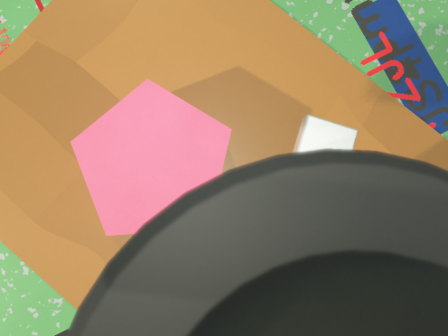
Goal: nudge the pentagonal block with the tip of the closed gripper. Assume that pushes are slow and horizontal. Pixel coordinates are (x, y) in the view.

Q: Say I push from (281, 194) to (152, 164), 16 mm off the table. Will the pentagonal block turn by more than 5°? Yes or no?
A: No
